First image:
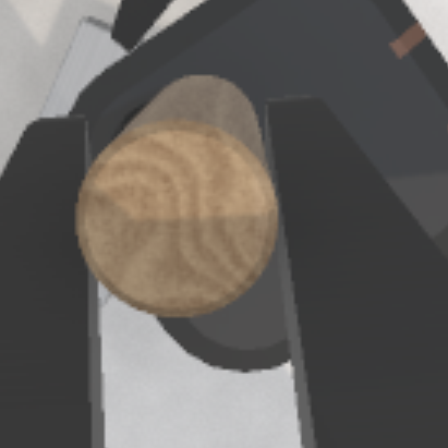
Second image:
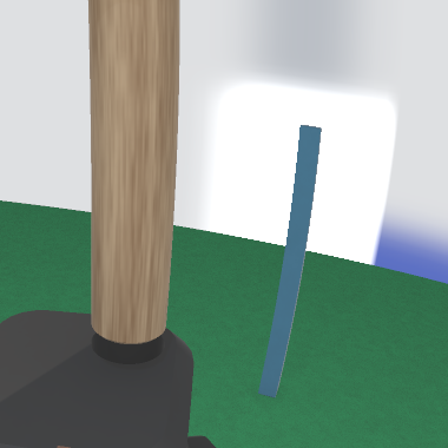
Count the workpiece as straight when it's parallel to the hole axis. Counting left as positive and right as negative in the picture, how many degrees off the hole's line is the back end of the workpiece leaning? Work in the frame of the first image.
1.9°
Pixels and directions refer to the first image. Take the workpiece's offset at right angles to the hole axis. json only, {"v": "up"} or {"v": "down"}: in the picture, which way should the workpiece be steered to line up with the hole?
{"v": "down"}
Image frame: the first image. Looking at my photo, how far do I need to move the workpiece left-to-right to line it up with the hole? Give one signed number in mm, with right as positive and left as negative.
-2.6 mm
